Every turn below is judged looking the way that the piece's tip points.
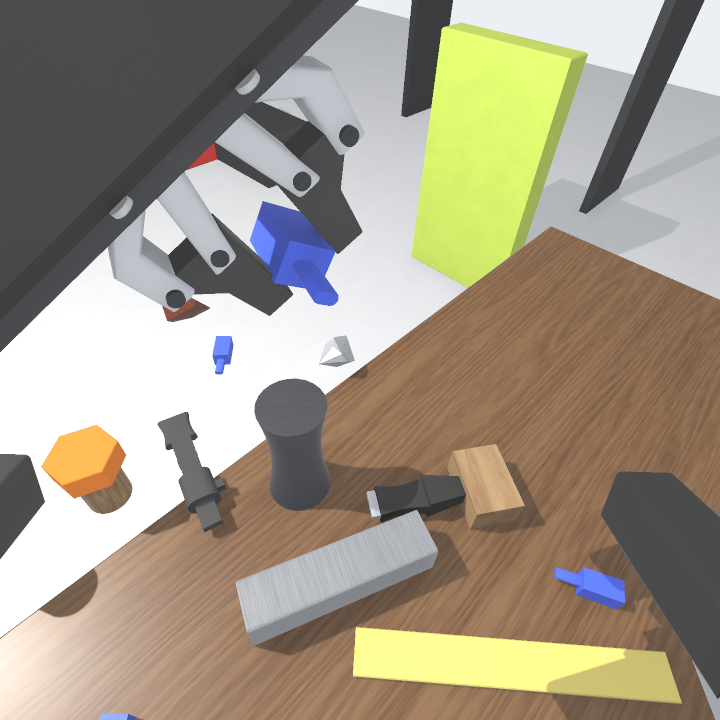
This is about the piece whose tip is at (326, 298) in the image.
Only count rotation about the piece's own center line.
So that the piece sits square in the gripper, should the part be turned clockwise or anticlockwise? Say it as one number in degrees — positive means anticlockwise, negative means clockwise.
+30

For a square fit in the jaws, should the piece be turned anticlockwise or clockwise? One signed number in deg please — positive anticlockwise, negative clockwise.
+30
